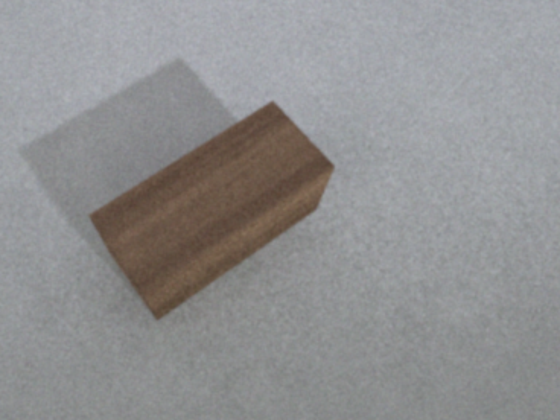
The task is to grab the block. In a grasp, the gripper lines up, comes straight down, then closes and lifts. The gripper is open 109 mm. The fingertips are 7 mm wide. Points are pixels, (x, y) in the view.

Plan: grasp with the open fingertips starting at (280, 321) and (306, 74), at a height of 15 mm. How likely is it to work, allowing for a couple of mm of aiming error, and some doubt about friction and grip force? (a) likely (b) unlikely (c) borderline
b
